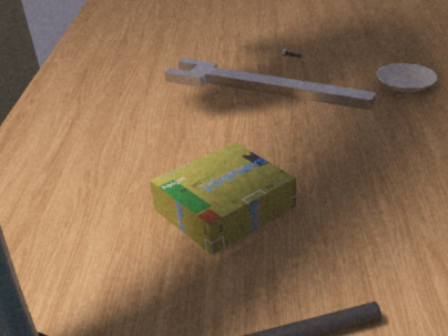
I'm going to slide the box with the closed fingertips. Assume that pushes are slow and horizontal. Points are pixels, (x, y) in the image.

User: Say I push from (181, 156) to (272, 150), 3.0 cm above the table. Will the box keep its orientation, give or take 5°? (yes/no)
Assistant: no
